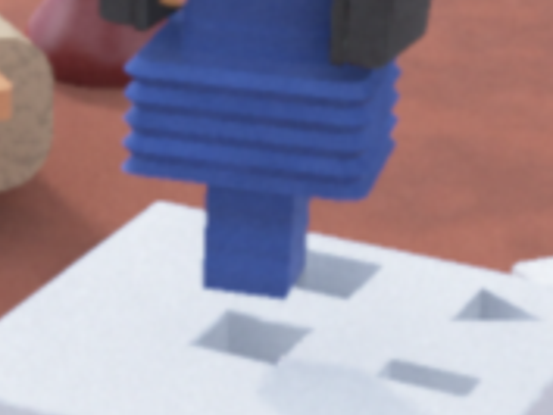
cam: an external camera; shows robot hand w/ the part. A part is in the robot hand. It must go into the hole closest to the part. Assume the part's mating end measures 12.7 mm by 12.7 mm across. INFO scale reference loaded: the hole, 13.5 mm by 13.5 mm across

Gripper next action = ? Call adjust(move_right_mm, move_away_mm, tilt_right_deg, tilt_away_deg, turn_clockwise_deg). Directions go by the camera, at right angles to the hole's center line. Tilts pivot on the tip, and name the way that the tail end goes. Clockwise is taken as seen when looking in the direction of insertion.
adjust(-0.1, 0.3, -1, -2, 12)

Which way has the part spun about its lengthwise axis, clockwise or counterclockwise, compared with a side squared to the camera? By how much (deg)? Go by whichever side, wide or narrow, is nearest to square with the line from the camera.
12° clockwise

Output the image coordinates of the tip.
(253, 280)

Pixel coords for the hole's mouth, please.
(251, 336)

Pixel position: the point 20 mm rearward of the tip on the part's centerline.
(261, 151)

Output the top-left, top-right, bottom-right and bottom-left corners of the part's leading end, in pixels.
(222, 259), (303, 270), (285, 301), (203, 289)

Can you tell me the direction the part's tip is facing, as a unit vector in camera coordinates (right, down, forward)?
[-0.01, 0.92, 0.38]

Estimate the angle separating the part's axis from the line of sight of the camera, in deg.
67

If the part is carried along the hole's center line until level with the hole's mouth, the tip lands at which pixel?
(251, 337)
